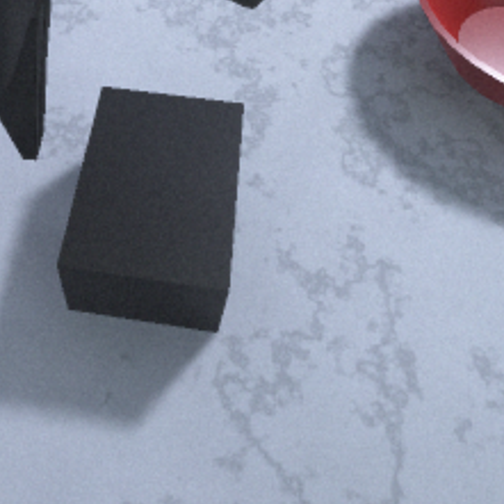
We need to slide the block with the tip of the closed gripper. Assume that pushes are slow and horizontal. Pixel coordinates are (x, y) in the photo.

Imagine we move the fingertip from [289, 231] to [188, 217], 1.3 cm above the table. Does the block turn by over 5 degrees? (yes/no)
no
